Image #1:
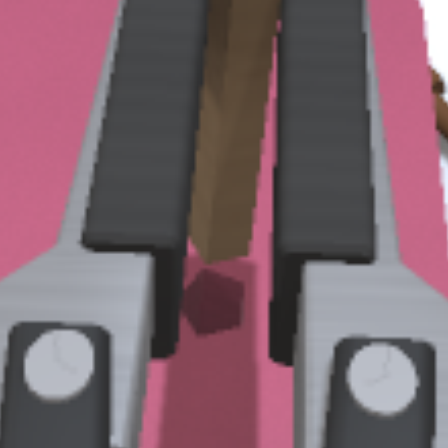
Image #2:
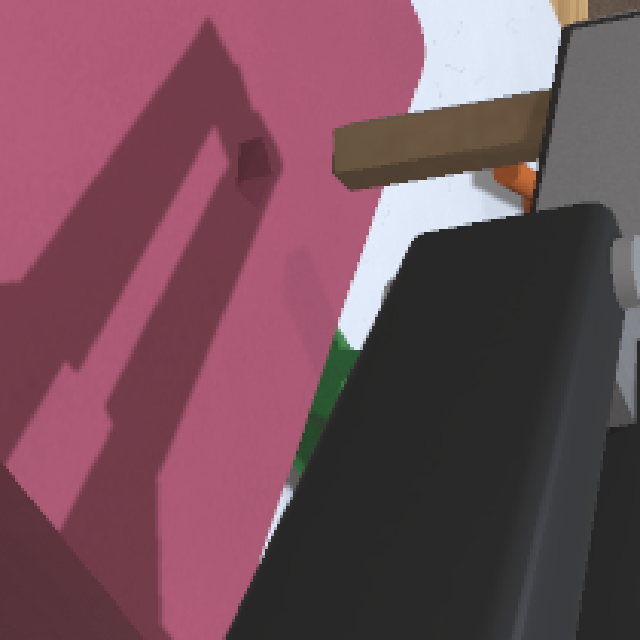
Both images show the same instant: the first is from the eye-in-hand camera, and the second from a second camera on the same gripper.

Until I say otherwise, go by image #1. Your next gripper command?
It's lined up and straight, so slide it straight in.

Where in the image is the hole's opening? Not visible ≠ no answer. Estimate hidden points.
x=213, y=302

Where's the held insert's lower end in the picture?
x=220, y=233

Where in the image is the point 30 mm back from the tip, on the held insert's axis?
x=240, y=36

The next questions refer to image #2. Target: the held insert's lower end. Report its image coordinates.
x=345, y=155

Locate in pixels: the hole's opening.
x=254, y=170

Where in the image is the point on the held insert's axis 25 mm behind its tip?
x=543, y=121

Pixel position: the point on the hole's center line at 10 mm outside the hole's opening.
x=331, y=157

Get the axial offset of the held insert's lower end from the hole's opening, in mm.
11.8 mm

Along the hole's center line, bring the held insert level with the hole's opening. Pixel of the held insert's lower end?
x=254, y=170

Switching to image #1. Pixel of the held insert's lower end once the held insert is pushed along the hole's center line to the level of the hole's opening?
x=213, y=302
